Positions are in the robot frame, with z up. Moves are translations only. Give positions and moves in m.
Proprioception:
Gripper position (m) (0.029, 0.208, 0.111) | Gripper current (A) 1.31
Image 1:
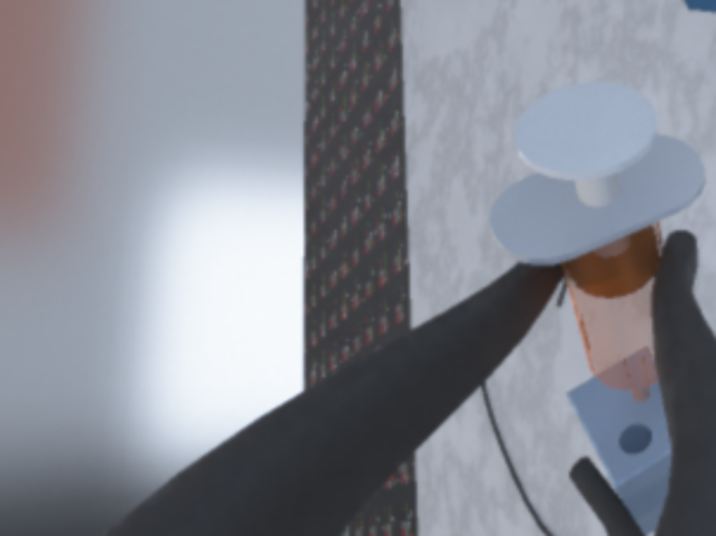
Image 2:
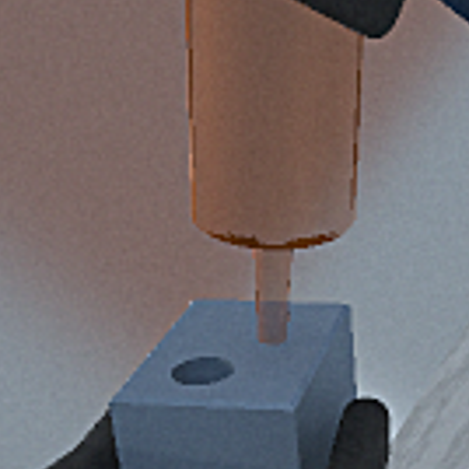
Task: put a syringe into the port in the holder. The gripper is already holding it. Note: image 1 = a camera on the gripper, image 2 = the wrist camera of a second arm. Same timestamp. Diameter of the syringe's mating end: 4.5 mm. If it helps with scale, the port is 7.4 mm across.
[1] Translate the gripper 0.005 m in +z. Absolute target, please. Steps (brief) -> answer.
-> Now at (0.029, 0.208, 0.111)
Move by (0.000, 0.000, 0.005)
x: 0.029 + 0.000 = 0.029
y: 0.208 + 0.000 = 0.208
z: 0.111 + 0.005 = 0.116
Answer: (0.029, 0.208, 0.116)
